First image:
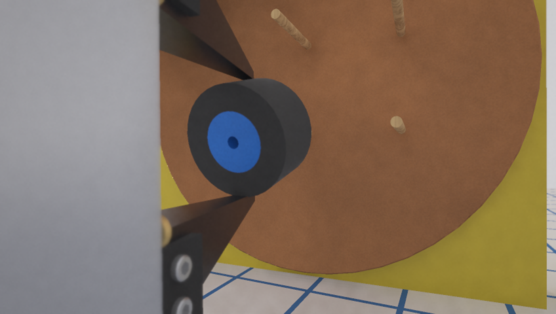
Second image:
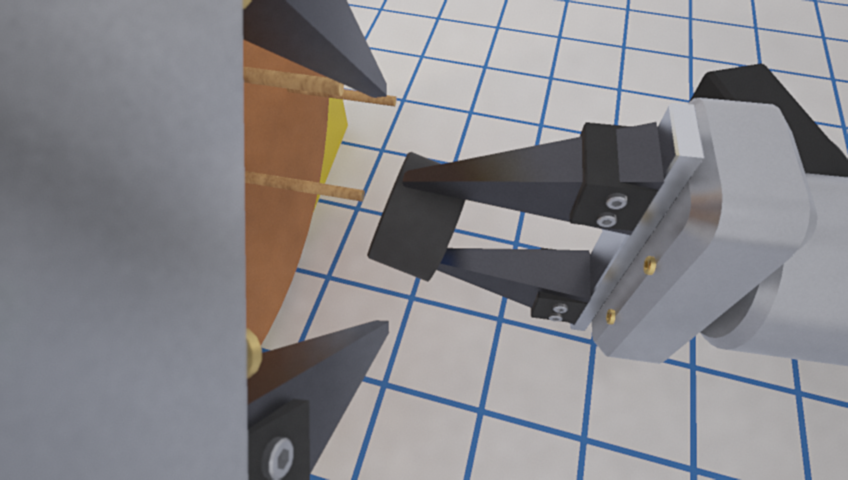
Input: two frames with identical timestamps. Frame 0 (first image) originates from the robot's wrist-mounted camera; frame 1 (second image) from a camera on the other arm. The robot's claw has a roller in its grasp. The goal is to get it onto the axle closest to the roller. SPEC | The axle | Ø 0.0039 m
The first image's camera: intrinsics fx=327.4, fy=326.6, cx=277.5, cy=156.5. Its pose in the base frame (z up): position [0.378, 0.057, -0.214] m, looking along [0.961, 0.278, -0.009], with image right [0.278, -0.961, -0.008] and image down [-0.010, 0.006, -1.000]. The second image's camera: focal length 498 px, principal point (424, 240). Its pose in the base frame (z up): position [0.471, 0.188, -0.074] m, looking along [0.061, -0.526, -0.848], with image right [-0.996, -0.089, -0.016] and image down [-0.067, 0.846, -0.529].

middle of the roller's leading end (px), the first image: (265, 128)
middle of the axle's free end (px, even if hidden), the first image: (276, 127)
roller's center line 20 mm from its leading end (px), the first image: (235, 141)
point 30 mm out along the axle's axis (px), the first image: (238, 119)
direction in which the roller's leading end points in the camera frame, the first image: [0.45, -0.28, 0.85]
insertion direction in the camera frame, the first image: [0.39, -0.01, 0.92]
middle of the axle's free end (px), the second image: (363, 195)
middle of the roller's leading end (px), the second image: (387, 204)
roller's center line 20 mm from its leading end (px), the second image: (444, 227)
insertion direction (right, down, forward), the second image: [-0.98, -0.17, 0.12]
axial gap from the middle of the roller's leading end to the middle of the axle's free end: 8 mm
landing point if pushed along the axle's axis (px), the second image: (362, 200)
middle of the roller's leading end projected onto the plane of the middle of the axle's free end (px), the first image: (274, 130)

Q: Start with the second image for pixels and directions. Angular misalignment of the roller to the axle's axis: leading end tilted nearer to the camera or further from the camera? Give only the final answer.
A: nearer

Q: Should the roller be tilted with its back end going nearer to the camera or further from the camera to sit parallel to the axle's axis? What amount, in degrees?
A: nearer, 10°

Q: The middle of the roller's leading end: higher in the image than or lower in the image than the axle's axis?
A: lower

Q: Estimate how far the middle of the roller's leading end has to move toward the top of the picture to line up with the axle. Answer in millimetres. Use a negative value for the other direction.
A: 1

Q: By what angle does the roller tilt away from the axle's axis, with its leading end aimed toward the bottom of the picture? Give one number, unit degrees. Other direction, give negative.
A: -13

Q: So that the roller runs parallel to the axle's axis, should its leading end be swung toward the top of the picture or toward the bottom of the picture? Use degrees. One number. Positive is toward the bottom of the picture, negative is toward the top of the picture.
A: 13

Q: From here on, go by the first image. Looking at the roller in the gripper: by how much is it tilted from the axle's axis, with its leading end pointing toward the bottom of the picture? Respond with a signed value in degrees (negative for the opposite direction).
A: -16
